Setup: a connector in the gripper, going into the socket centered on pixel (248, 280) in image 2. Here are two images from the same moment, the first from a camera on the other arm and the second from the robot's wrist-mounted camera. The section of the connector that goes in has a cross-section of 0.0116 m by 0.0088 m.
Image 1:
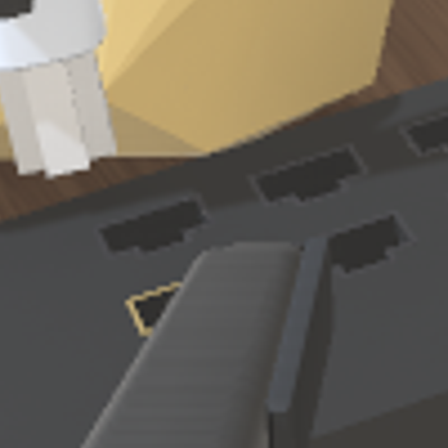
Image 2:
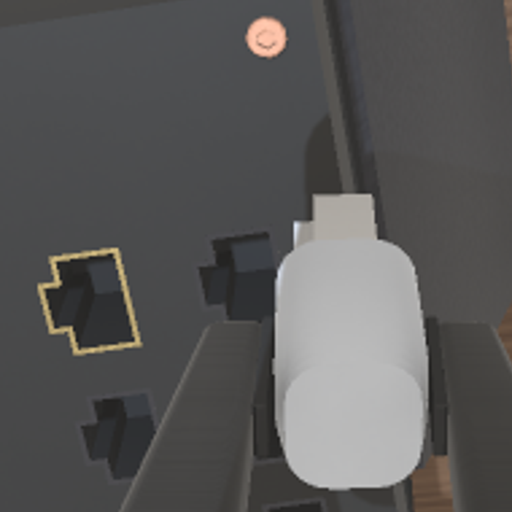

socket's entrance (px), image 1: (153, 226)
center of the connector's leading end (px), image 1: (67, 153)
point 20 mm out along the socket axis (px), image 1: (113, 78)
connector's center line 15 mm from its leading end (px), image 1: (40, 42)
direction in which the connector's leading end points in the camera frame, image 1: [0.13, 0.89, 0.44]
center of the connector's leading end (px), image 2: (342, 240)
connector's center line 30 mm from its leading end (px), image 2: (350, 379)
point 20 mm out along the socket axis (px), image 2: (239, 362)
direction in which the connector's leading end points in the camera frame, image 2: [-0.03, -0.43, 0.90]
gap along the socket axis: 6 mm
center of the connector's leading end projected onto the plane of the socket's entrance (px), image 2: (342, 217)
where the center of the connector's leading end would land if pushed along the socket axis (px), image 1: (80, 198)
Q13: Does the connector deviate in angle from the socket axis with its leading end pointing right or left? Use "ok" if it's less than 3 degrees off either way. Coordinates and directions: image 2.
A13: ok
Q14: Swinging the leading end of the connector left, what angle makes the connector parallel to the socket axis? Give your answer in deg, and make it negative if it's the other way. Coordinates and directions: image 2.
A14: -1
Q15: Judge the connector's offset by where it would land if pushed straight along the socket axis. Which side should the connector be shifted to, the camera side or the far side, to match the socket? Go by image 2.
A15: The far side, 9 mm.
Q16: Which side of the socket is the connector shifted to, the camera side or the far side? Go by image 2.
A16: The camera side, 9 mm.
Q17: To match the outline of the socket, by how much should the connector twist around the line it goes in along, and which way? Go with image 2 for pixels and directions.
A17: Anticlockwise, 9°.
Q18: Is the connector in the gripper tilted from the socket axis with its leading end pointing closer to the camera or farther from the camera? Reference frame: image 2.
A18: closer
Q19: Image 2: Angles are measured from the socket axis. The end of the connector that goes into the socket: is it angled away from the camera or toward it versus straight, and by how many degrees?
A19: Toward the camera, 2°
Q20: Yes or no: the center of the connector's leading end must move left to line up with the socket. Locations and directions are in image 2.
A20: yes
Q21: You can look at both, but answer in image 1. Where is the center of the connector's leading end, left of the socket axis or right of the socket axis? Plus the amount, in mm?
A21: left, 7 mm
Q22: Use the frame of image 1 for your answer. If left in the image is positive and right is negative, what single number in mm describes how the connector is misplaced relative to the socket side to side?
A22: +7 mm
